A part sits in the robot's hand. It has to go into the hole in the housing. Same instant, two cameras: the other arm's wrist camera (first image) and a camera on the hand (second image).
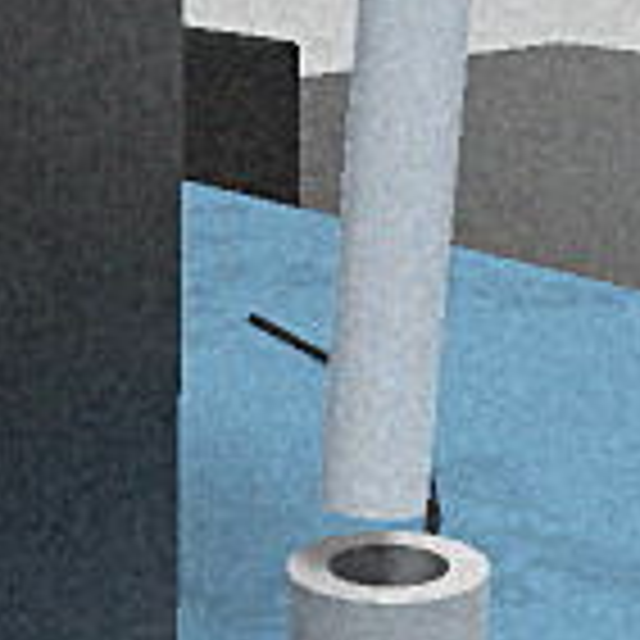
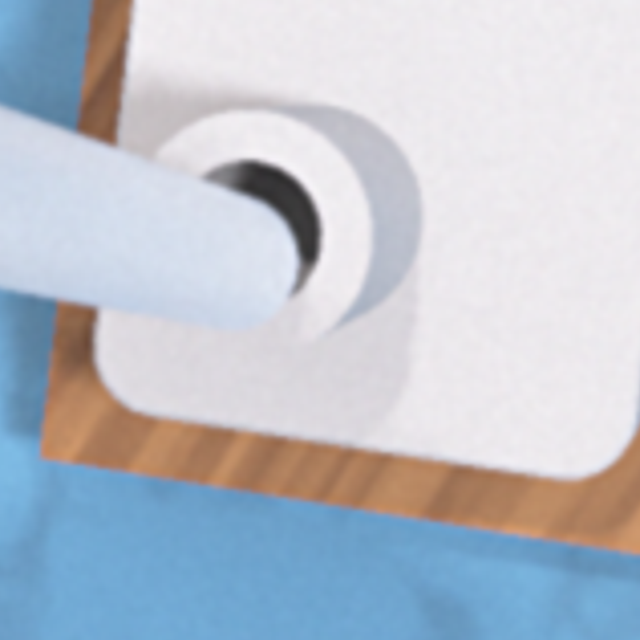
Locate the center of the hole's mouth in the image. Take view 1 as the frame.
(388,565)
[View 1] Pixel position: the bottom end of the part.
(372,506)
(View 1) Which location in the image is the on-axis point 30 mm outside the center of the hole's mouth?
(388,224)
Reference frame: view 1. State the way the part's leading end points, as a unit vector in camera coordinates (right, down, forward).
[-0.06, 0.98, 0.17]
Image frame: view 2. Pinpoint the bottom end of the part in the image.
(230,263)
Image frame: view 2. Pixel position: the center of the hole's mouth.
(248,234)
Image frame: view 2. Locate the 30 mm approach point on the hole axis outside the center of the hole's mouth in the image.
(154,264)
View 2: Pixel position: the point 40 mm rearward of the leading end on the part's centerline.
(62,216)
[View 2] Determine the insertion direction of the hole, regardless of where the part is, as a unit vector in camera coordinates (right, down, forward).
[0.30, -0.05, 0.95]
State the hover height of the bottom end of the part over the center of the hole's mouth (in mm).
5.7 mm
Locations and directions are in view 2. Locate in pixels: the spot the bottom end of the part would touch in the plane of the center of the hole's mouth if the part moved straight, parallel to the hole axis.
(246,257)
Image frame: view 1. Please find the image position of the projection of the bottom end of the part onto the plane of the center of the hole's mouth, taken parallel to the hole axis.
(372,568)
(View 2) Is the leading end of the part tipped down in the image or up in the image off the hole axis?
Down
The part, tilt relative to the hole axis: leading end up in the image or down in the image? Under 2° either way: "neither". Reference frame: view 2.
Down
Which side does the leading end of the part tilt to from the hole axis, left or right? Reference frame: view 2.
Right
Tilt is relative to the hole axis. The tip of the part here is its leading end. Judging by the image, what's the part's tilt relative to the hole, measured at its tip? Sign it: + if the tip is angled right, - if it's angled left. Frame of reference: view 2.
3°
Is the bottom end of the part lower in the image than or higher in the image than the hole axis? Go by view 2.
Lower
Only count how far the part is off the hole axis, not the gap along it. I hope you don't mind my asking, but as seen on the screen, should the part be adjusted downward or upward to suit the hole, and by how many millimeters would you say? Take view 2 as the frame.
Upward, 1.6 mm
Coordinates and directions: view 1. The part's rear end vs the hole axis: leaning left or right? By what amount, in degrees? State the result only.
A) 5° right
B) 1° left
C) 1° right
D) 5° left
A
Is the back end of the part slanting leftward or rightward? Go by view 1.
It slants rightward.
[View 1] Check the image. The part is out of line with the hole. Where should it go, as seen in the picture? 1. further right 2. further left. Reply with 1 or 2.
1
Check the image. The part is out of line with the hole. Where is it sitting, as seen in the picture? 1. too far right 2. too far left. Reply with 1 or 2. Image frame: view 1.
2
